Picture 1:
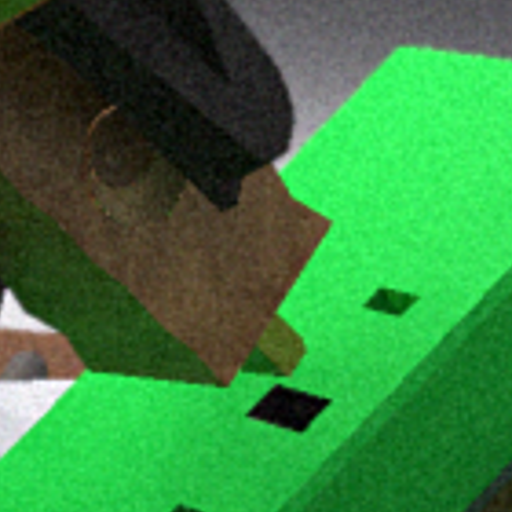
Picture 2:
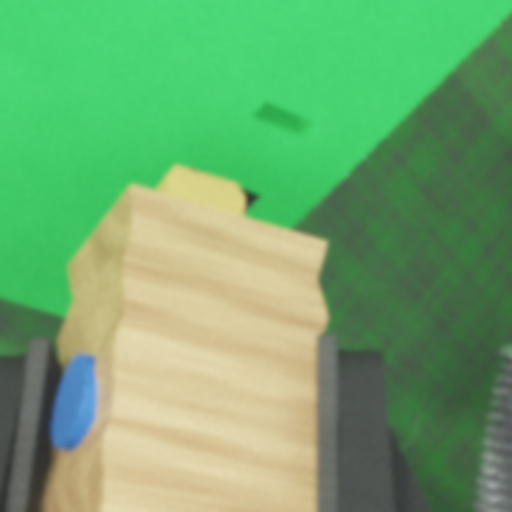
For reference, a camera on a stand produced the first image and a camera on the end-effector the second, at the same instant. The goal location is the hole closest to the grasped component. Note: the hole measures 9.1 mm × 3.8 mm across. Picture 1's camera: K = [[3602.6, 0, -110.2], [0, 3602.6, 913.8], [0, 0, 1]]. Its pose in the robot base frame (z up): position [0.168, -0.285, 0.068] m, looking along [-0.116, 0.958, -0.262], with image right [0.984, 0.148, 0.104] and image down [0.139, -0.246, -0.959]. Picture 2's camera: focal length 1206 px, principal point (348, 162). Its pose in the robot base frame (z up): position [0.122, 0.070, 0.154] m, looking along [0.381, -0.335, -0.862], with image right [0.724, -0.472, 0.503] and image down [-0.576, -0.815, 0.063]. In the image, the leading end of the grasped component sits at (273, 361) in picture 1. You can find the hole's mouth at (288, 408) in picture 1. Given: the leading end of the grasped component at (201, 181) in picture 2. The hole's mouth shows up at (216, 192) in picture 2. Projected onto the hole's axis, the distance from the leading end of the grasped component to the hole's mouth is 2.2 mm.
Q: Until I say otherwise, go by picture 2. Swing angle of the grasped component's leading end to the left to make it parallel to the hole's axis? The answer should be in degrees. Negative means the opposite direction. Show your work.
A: Leading end at (201, 181)
30 mm back along its center line: (183, 446)
If it were straight, that would be at (208, 425)
The difference has a component of 26.4 px to the left
At about 11.07 px/mm, that's 26.4 / 11.07 = 2.4 mm
Its rear end leans asin(2.4 / 30) = 5° that way, so its leading end points to the right
So: +5
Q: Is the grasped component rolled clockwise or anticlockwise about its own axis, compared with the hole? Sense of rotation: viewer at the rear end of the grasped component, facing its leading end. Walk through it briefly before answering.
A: Across its leading end, its midline runs from (170, 171) to (231, 190)
Matched to the hole, that would run from (172, 170) to (229, 192)
So it's rolled about 6° anticlockwise
So: Anticlockwise
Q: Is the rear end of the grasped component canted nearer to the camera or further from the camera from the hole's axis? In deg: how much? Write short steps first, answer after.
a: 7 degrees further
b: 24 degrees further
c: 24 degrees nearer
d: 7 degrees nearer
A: If it were straight, the grasped component would be seen about 48° from end-on
It's seen about 55° from end-on
Its rear end leans 55 - 48 = 7° further from the camera, so its leading end points nearer to the camera
So: a
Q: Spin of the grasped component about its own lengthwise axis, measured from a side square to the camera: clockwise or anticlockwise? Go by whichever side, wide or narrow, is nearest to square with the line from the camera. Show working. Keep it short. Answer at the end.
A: Across its leading end, its midline runs from (170, 171) to (231, 190)
Square to the camera, that would run from (167, 179) to (234, 183)
So it's rolled about 23° clockwise
So: Clockwise
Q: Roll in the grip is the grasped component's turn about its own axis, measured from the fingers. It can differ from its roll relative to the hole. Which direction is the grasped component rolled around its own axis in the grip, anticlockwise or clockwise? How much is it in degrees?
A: Clockwise, 31 degrees
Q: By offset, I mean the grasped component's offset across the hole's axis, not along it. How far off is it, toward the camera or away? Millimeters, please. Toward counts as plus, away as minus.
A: +4.3 mm
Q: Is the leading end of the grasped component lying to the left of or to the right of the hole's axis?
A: Left
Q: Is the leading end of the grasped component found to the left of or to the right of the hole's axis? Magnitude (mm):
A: Left, 1.6 mm
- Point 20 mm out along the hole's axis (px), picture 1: (162, 239)
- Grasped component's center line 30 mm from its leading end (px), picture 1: (48, 146)
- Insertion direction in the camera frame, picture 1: [0.58, 0.64, 0.51]
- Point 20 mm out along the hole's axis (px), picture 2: (222, 341)
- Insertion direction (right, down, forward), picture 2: [-0.10, -0.73, 0.68]
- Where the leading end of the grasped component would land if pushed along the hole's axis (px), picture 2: (200, 166)
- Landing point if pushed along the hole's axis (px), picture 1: (287, 379)
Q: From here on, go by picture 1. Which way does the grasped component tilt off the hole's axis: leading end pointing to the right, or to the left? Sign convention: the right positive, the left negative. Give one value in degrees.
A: +8
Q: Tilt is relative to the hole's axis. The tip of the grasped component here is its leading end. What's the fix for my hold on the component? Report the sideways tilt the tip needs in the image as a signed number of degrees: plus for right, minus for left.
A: -8°
